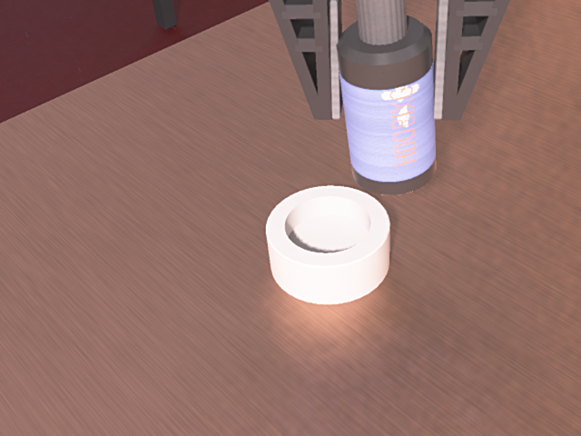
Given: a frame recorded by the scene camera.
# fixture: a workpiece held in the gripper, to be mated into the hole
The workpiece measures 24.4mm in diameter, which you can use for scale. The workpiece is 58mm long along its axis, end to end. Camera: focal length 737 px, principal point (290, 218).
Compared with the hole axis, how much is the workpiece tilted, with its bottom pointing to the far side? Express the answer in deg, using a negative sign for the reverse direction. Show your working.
Bottom at (394, 173)
50 mm back along its center line: (381, 17)
If it were straight, that would be at (396, 13)
The difference has a component of 2.4 px to the near side
At about 1.8 px/mm, that's 2.4 / 1.8 = 1.3 mm
Its top leans asin(1.3 / 50) = 1° that way, so its bottom points to the far side
So: +1
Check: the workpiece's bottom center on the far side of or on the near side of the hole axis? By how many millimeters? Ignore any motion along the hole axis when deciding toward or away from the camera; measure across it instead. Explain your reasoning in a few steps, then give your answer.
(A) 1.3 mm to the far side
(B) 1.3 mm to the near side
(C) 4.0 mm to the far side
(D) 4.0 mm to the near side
Bottom at (394, 173), hole at (327, 223)
Gap along the axis ≈ 22.6 mm
Pushed straight in, it lands at (393, 230)
Its miss has a component of 8.4 px to the near side
Scale that way ≈ 2.09 px/mm
Offset = 8.4 / 2.09 = 4.0 mm
So: D
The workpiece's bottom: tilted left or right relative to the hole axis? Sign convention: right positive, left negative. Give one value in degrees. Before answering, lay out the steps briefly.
Bottom at (394, 173)
50 mm back along its center line: (381, 17)
If it were straight, that would be at (396, 13)
The difference has a component of 14.7 px left
At about 4.04 px/mm, that's 14.7 / 4.04 = 3.6 mm
Its top leans asin(3.6 / 50) = 4° that way, so its bottom points right
So: +4
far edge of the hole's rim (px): (328, 196)
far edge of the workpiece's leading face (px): (392, 152)
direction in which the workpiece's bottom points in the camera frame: [0.16, 0.73, 0.66]
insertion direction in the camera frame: [0.08, 0.76, 0.65]
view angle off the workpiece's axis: 51°
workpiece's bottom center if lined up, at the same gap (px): (323, 167)
